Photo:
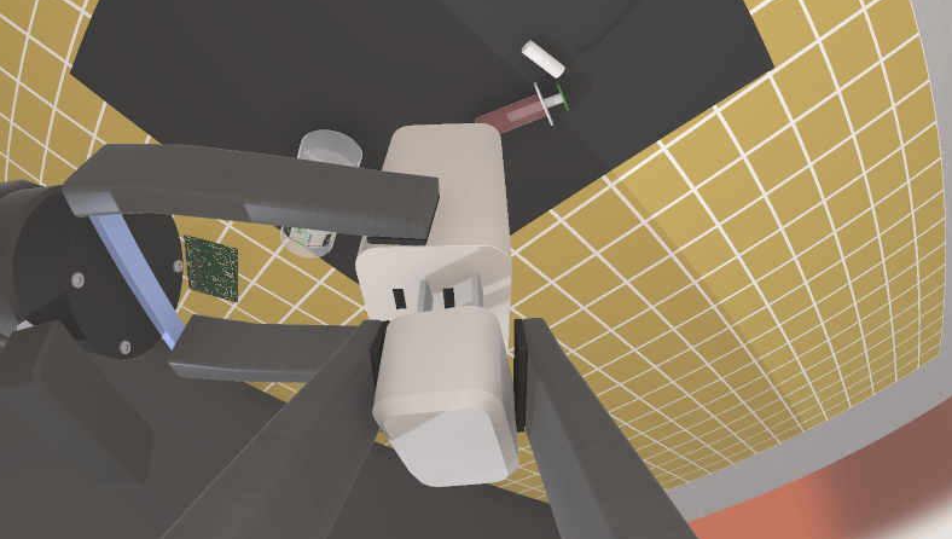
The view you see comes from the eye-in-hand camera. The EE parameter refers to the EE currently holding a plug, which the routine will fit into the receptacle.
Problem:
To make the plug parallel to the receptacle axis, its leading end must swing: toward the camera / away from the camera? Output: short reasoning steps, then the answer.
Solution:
Leading end at (456, 299)
30 mm back along its center line: (452, 396)
If it were straight, that would be at (453, 401)
The difference has a component of 5.0 px toward the camera
At about 2.49 px/mm, that's 5.0 / 2.49 = 2.0 mm
Its tail end leans asin(2.0 / 30) = 4° that way, so its leading end points away from the camera
Answer: Toward
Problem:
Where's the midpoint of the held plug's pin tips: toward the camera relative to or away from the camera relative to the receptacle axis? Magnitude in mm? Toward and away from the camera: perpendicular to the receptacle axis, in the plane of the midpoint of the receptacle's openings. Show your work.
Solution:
Leading end at (456, 299), receptacle at (426, 312)
Gap along the axis ≈ 0.8 mm
Pushed straight in, it lands at (456, 297)
Its miss has a component of 17.0 px toward the camera
Scale that way ≈ 2.64 px/mm
Offset = 17.0 / 2.64 = 6.4 mm
Answer: Toward, 6.4 mm
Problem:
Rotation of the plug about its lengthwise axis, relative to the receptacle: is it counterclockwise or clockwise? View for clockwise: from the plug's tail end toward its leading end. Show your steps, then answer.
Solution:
Across its leading end, its midline runs from (429, 303) to (484, 295)
Matched to the receptacle, that would run from (428, 299) to (484, 299)
So it's rolled about 10° counterclockwise
Answer: Counterclockwise
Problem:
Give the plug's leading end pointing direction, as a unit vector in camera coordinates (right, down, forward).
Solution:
[0.00, -0.65, 0.76]
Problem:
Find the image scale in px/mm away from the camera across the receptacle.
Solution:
2.5
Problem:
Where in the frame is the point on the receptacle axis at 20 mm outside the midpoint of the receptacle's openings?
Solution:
(420, 375)
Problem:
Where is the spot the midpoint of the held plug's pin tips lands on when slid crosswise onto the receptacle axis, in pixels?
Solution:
(425, 314)
